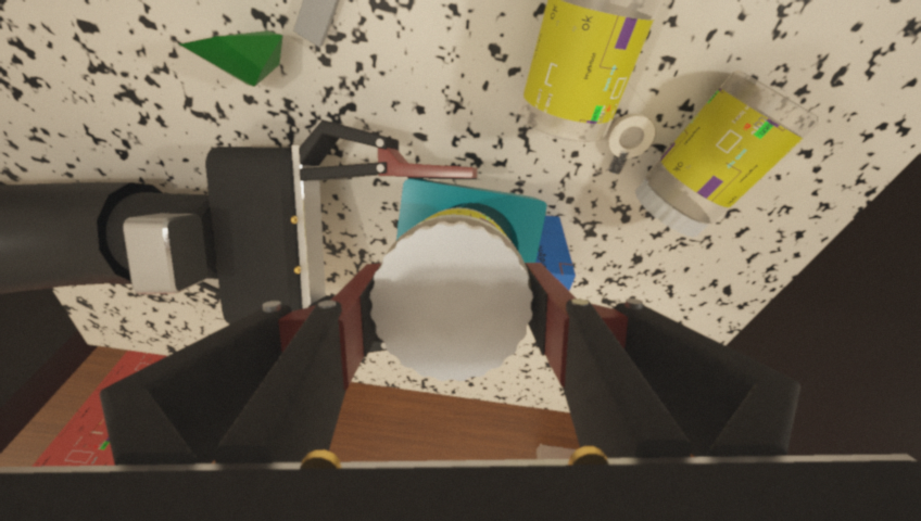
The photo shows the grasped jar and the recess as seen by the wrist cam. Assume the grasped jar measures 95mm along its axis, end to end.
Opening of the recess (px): (470,250)
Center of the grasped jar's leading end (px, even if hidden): (459,258)
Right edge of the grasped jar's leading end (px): (506,258)
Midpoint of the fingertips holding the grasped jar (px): (454,287)
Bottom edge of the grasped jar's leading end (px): (459,304)
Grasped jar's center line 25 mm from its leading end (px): (457,266)
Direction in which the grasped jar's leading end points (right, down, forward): [0.03, -0.17, 0.99]
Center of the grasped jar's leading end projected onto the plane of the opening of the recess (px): (458,250)
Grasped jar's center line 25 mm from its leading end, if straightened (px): (460,270)
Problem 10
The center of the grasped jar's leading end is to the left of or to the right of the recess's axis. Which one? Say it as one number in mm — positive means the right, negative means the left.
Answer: -7
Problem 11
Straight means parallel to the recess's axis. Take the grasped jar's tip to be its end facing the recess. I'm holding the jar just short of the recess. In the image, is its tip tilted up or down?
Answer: Down
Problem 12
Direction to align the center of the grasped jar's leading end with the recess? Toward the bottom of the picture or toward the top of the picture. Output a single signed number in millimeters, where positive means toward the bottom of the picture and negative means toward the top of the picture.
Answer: 0
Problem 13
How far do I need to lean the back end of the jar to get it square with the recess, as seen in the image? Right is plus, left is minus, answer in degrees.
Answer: 3°
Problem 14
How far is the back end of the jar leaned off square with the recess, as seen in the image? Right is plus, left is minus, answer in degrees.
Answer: -3°
